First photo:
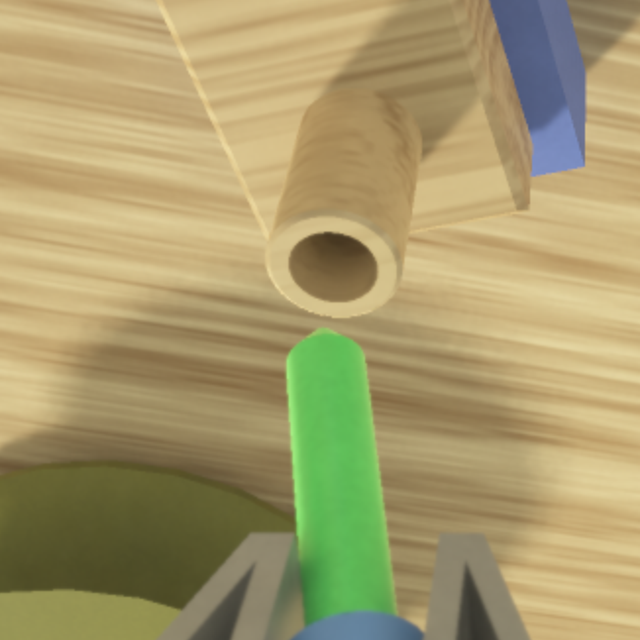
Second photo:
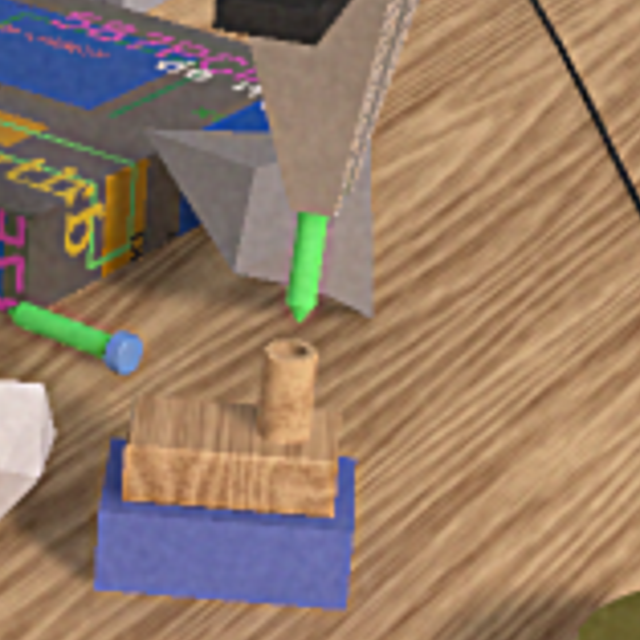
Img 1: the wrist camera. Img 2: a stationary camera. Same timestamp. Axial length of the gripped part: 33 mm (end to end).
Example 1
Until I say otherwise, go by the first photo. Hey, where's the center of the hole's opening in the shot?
[333, 267]
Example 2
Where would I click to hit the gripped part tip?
[323, 333]
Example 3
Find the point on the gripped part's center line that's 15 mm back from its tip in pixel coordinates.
[337, 484]
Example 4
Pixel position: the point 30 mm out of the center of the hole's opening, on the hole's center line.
[266, 580]
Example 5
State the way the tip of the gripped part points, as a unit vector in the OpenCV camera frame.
[-0.20, -0.65, 0.74]
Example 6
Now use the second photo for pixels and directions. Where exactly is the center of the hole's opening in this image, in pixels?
[290, 350]
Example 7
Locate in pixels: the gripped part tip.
[298, 320]
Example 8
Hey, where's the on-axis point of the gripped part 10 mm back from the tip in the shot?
[305, 267]
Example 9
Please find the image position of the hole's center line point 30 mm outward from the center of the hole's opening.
[303, 200]
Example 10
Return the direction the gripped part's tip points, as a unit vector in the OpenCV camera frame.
[-0.14, 0.94, 0.30]
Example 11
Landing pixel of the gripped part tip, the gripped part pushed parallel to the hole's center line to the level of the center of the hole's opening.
[295, 351]
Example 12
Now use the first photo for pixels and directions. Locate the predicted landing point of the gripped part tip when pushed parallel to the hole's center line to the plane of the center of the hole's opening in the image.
[334, 278]
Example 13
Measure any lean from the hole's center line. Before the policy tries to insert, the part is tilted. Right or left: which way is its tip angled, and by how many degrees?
Left, 11 degrees
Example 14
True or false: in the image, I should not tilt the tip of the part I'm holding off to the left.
True
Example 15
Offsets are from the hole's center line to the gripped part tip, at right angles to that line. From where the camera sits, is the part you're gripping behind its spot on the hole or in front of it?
Behind
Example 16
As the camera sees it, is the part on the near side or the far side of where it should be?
the far side
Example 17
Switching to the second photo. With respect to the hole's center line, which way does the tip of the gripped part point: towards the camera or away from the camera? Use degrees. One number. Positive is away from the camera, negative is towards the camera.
-11
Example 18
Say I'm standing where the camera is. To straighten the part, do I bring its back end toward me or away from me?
Toward
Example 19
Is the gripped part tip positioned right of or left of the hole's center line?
right
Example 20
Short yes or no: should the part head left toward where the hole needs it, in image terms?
Yes
